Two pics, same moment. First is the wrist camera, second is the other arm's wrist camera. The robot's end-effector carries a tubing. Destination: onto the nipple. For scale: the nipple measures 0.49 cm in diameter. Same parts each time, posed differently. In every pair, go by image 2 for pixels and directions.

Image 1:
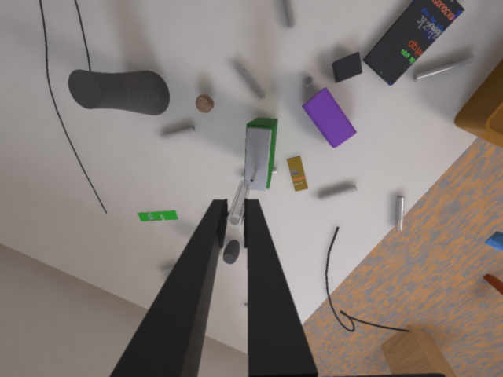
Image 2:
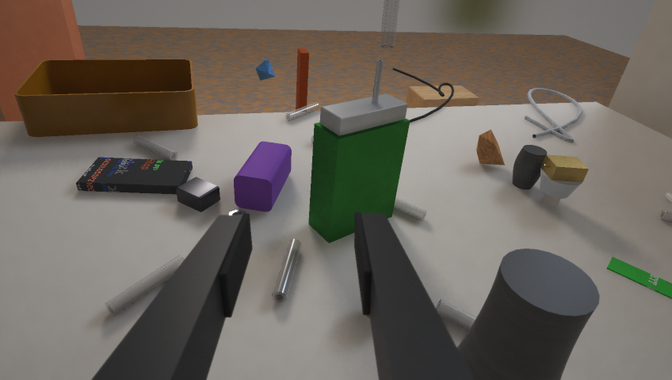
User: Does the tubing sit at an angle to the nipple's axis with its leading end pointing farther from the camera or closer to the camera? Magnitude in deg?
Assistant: Closer, 3.5°

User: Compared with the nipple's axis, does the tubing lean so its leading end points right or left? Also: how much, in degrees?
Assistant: Right, 1.9°

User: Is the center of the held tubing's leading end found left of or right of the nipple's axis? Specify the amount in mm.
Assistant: Right, 2.9 mm
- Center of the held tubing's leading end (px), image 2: (386, 46)

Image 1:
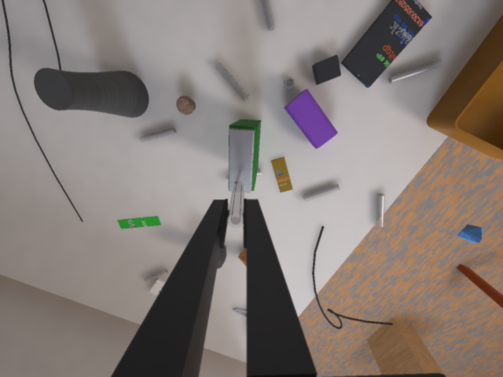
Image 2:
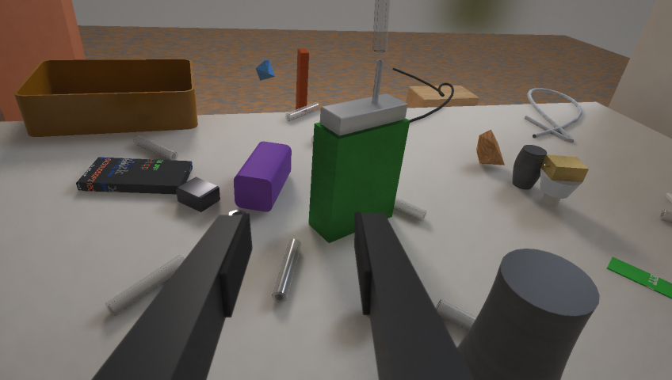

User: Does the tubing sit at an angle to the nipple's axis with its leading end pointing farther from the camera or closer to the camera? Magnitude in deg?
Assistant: Closer, 4.2°

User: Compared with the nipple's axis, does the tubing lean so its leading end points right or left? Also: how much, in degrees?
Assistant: Right, 4.1°

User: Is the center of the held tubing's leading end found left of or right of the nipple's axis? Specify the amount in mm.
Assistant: Left, 1.6 mm
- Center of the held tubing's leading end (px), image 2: (379, 51)

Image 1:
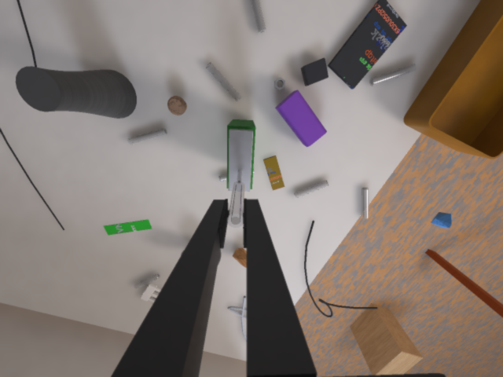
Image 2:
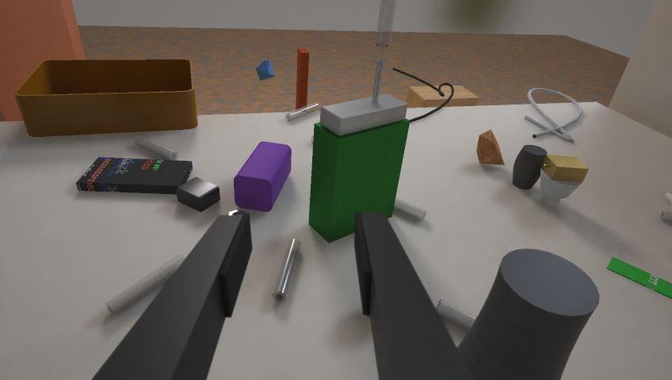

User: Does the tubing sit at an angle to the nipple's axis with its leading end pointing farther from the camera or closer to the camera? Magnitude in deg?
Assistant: 0.0°

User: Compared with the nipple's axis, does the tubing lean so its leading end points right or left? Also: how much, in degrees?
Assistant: 0.0°

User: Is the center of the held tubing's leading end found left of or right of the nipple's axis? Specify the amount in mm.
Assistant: 0.0 mm
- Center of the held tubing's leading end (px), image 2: (382, 45)

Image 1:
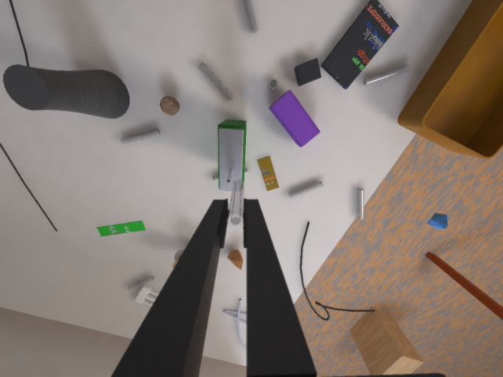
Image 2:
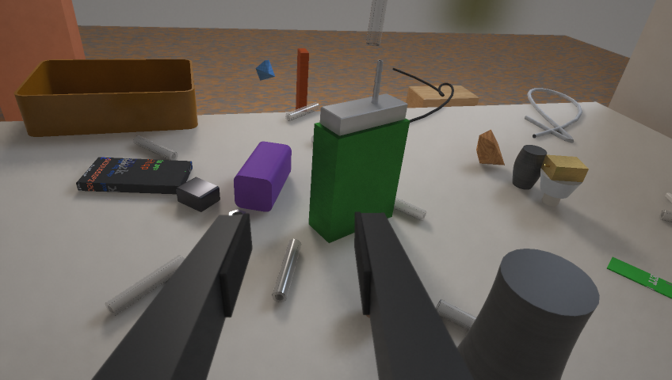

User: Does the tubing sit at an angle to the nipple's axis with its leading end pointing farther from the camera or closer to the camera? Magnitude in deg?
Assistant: Closer, 2.0°

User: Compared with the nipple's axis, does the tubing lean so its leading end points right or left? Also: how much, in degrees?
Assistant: Left, 1.9°

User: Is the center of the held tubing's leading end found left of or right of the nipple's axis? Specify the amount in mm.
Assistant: Left, 6.4 mm
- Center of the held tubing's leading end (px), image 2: (372, 44)

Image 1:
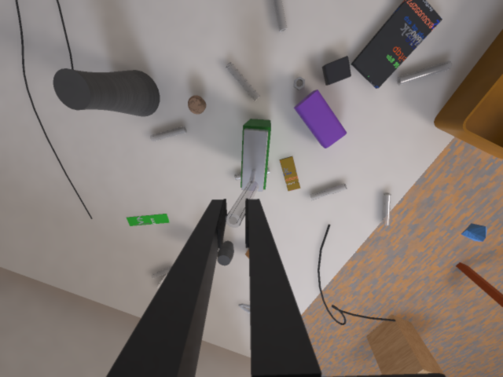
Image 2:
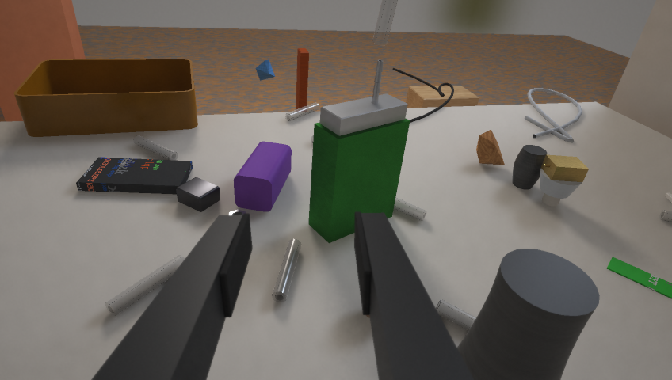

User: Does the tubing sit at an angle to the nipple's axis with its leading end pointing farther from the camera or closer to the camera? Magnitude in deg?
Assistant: Farther, 5.3°

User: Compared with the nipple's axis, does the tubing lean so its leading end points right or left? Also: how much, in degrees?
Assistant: Left, 6.4°

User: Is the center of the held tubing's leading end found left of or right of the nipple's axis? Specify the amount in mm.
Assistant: Left, 2.3 mm
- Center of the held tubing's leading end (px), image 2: (379, 42)

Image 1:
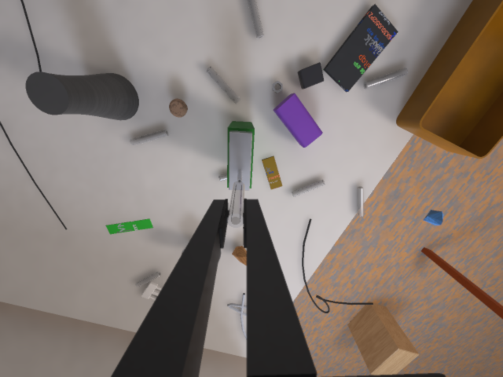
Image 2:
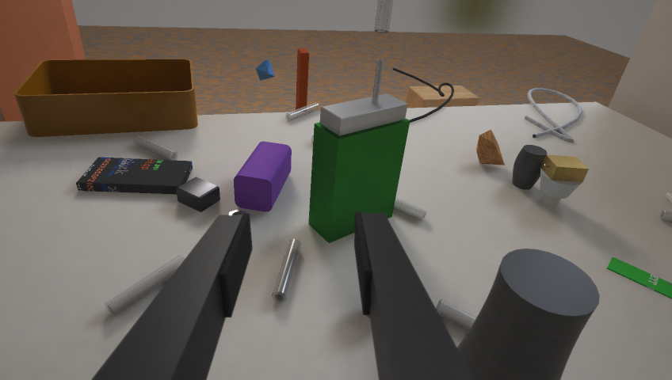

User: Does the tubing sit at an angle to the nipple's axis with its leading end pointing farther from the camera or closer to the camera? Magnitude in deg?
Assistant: Farther, 0.4°

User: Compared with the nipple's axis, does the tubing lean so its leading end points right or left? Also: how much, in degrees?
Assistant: Left, 0.5°

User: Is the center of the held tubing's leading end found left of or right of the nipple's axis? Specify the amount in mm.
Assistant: Left, 1.9 mm
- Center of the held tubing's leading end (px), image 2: (381, 31)
